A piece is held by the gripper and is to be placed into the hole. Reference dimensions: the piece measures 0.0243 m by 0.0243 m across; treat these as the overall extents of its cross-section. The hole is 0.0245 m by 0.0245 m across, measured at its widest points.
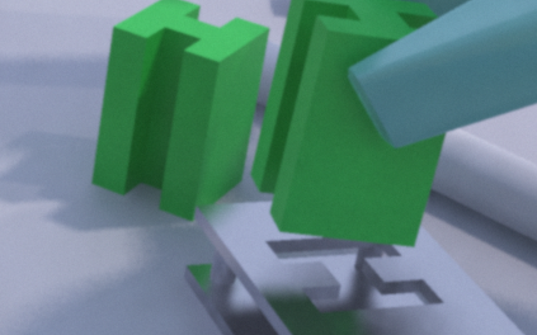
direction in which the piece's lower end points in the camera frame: [-0.18, 0.91, 0.38]
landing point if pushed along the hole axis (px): [317, 269]
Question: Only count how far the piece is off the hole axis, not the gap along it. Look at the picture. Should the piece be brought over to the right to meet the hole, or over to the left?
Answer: right
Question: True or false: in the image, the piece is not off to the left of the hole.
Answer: False
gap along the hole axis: 12.5 mm
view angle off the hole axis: 61.0°
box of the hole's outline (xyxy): [265, 234, 443, 311]
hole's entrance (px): [352, 271]
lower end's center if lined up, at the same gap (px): [366, 211]
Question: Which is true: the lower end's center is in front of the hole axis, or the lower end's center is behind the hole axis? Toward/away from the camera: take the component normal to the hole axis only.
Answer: in front
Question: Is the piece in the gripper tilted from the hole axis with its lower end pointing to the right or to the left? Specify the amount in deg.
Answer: left, 2.0°
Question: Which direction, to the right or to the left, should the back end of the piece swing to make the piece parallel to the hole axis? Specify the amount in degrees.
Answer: left, 2.0°
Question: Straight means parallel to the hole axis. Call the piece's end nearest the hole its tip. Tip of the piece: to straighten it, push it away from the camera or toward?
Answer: Away
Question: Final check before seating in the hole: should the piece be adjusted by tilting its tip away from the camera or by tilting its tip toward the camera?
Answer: It should be adjusted by tilting its tip 5.4° away from the camera.
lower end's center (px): [329, 209]
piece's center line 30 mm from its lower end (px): [370, 51]
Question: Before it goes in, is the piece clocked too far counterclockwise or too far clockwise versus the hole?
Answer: clockwise
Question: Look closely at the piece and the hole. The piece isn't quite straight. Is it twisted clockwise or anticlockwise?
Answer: clockwise
